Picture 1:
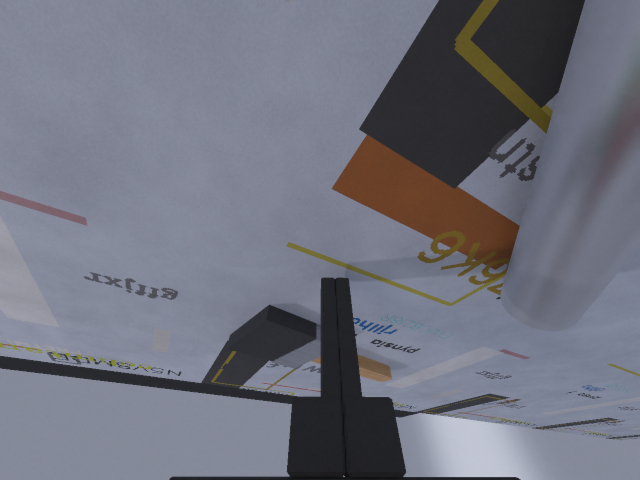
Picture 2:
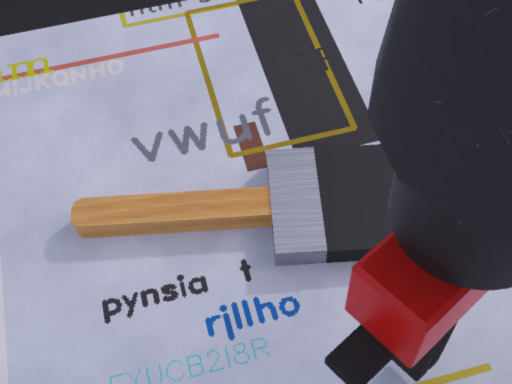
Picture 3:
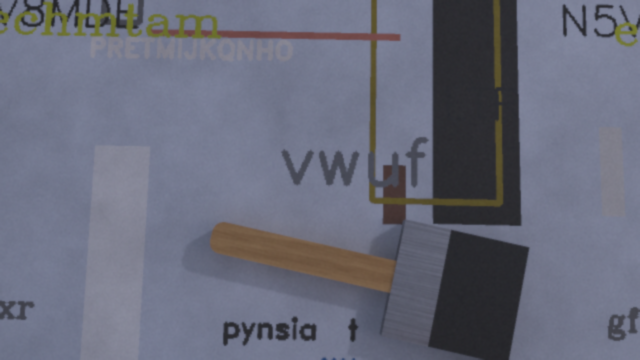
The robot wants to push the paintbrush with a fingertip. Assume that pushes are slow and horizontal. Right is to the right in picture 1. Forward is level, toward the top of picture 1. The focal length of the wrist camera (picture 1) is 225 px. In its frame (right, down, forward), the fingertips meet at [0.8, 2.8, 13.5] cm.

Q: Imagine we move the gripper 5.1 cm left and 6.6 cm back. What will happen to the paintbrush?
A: It slides, and turns counterclockwise by about 20° (seen from above).

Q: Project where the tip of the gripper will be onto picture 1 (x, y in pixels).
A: [267, 334]

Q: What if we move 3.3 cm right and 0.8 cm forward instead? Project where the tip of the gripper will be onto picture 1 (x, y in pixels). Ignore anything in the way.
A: [392, 278]

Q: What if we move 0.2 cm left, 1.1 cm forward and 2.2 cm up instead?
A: [332, 309]
